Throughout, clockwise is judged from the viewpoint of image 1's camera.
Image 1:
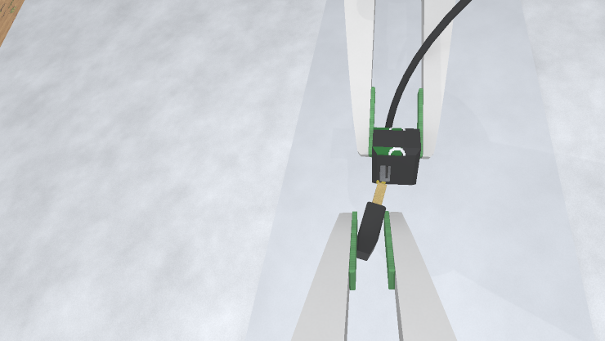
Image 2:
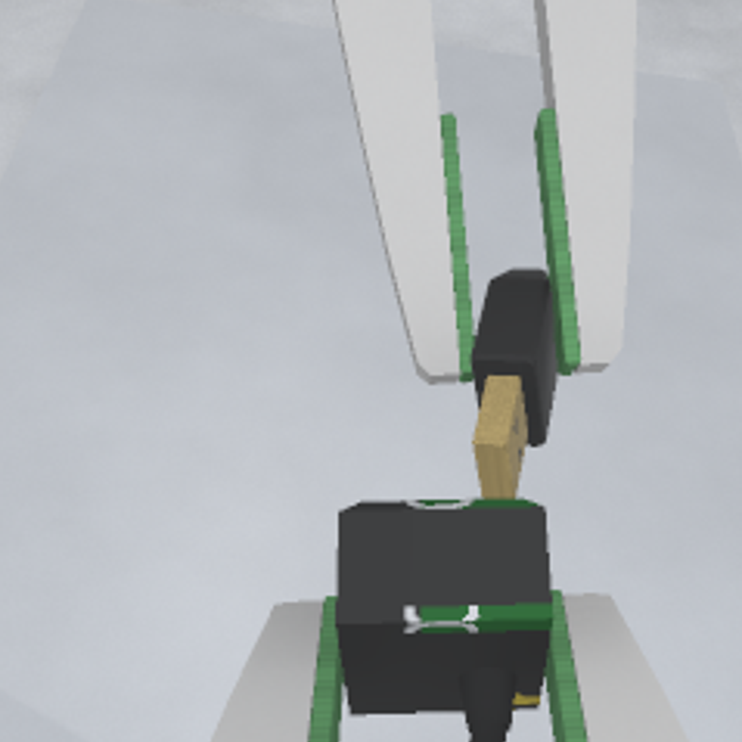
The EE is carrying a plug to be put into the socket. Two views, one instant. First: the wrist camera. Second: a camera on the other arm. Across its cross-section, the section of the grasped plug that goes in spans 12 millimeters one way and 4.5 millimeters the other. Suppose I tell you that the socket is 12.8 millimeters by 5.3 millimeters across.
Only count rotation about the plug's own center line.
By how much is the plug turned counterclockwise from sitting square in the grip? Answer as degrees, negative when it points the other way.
-7
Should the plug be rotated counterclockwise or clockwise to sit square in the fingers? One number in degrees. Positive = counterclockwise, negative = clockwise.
7
